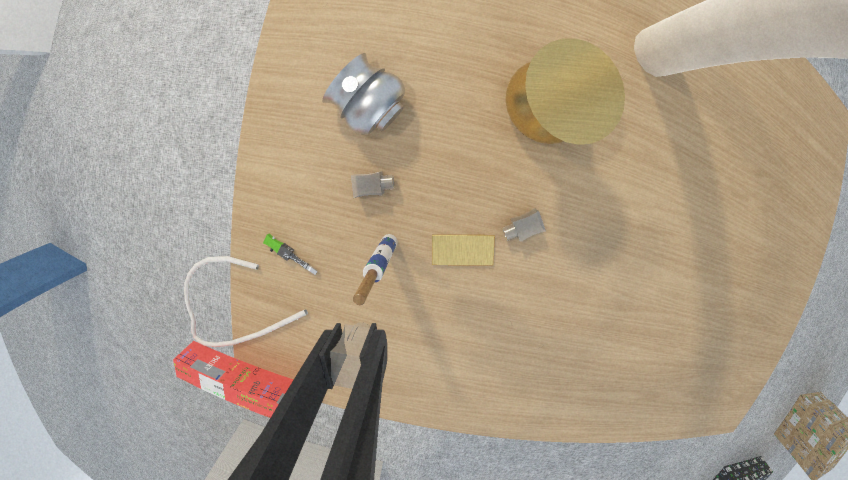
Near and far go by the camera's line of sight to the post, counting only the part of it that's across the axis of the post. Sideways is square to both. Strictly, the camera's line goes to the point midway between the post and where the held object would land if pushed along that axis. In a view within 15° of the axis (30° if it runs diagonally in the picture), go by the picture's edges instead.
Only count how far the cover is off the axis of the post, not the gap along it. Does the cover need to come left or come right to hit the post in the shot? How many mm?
Left, 10 mm

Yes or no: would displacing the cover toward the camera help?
Yes
